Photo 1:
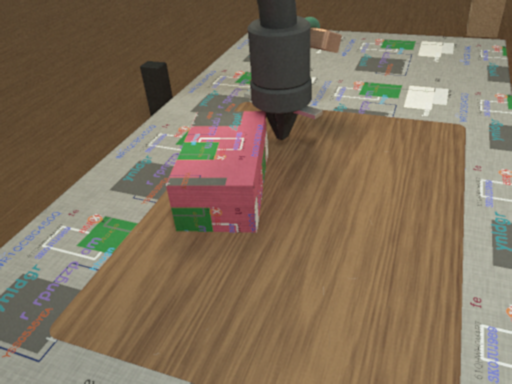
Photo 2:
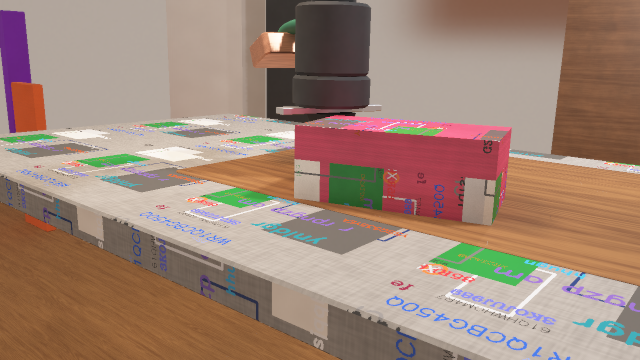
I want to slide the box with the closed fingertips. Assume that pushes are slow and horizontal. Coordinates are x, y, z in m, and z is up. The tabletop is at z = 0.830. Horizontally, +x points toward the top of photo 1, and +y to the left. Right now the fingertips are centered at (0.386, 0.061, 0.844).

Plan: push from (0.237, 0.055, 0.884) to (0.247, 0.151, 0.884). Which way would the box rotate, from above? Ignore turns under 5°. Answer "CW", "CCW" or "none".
CW
